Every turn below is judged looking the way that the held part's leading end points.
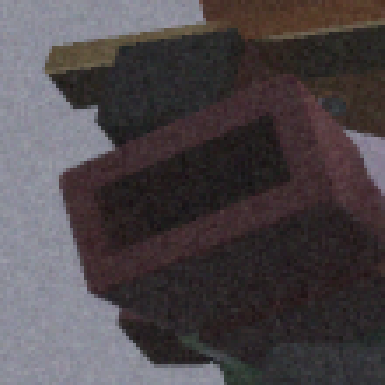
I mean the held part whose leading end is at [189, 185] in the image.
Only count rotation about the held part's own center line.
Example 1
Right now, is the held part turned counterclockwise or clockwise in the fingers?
Clockwise
